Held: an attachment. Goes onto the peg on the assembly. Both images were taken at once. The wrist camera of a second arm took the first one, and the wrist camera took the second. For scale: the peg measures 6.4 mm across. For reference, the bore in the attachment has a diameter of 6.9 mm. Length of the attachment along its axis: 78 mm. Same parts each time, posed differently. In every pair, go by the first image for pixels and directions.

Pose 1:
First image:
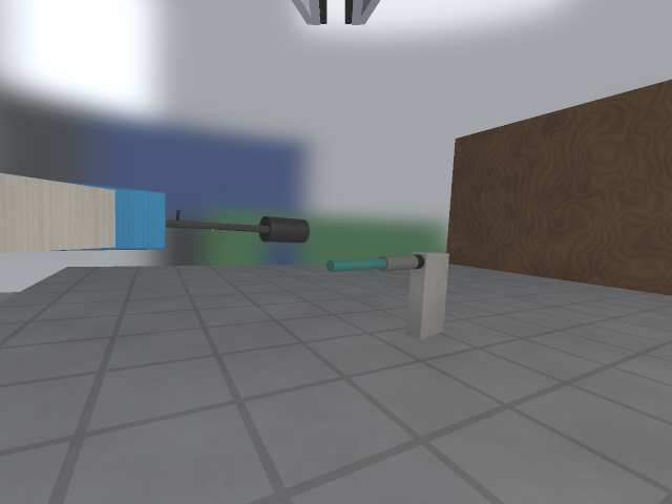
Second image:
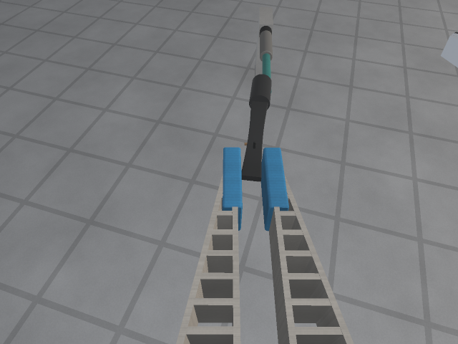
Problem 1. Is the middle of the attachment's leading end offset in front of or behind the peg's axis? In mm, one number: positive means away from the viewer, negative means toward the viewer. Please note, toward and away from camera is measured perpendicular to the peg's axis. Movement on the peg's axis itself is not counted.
+4

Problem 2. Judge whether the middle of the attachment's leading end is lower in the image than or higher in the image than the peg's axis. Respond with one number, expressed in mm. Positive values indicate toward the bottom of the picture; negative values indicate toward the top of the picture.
-19

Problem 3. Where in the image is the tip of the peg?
(330, 266)

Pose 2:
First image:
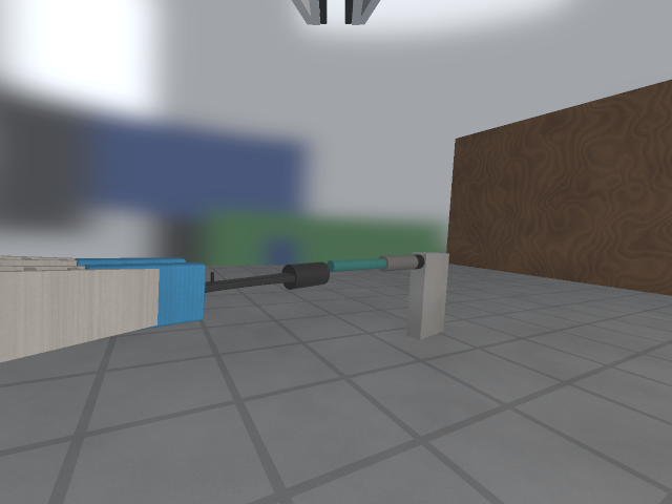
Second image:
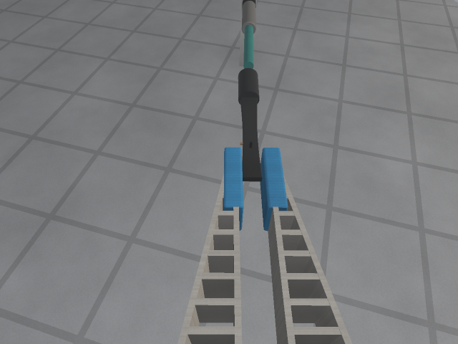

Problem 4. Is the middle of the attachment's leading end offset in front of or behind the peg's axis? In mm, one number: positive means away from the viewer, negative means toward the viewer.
+1

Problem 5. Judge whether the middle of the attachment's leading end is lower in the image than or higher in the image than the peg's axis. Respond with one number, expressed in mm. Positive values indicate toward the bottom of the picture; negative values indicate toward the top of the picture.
+3

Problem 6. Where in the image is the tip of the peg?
(330, 266)

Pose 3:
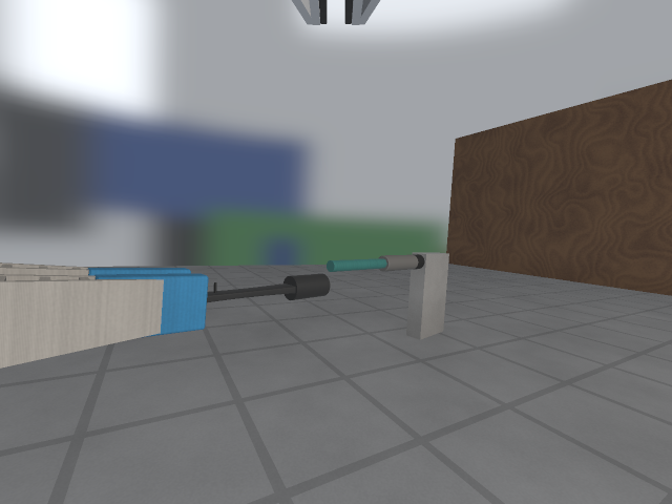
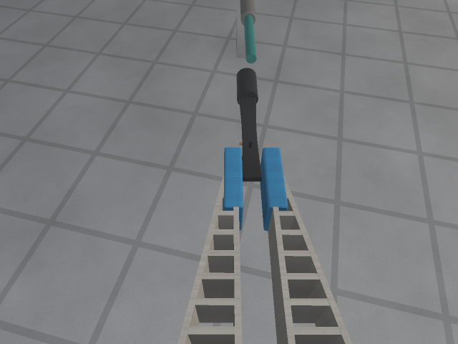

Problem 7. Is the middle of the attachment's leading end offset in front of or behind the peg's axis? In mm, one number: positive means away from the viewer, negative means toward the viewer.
+4

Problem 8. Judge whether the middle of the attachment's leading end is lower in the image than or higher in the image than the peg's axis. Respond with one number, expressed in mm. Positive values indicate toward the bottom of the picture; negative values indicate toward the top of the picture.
+10

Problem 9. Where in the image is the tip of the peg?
(330, 266)

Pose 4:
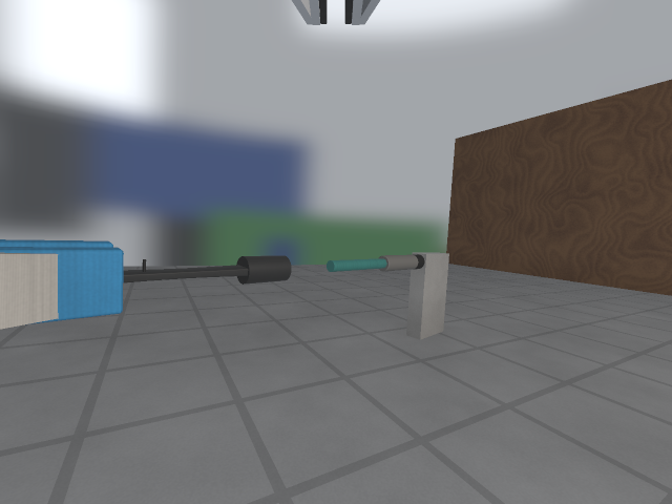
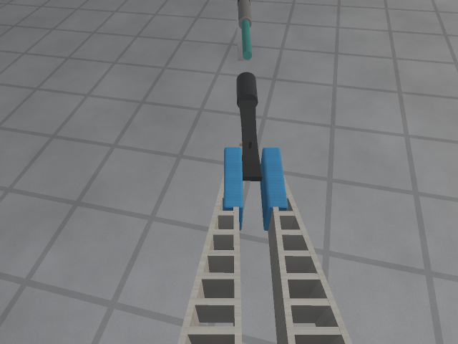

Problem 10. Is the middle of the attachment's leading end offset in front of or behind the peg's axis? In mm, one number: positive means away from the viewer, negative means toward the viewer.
+2

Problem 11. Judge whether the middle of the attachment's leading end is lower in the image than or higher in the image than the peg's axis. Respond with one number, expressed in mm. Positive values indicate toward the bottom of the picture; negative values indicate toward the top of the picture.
0

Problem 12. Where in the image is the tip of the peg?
(330, 266)

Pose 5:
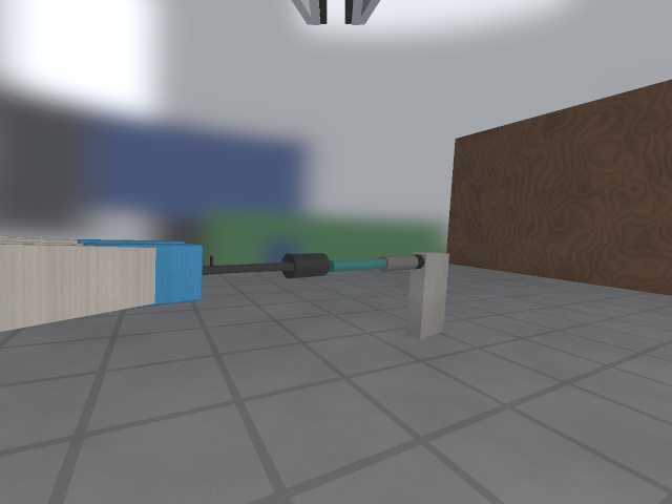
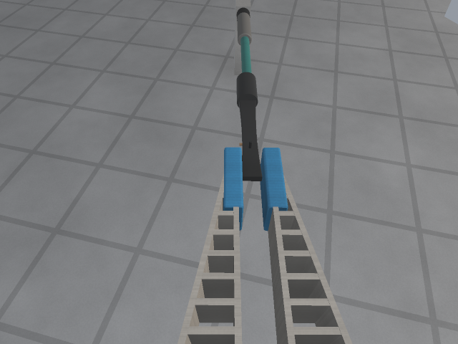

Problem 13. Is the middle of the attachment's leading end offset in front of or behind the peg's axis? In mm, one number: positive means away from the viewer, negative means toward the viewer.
+1

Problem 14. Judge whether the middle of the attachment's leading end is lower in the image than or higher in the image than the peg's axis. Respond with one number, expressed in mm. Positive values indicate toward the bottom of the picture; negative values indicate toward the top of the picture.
-1

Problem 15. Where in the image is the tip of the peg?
(330, 266)

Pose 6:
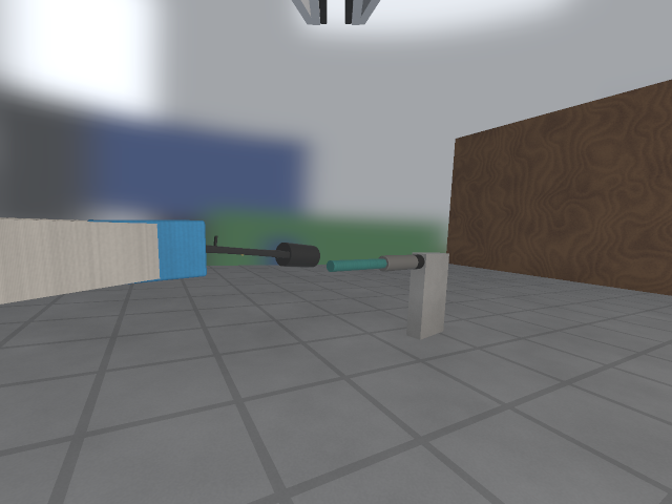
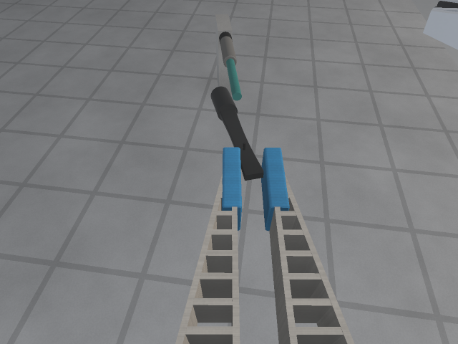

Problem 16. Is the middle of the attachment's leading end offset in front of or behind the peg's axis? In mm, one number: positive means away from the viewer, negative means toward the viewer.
+11

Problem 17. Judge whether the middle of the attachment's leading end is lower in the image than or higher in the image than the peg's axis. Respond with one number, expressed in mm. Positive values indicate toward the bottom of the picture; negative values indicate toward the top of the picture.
-6

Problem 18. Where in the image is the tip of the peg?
(330, 266)
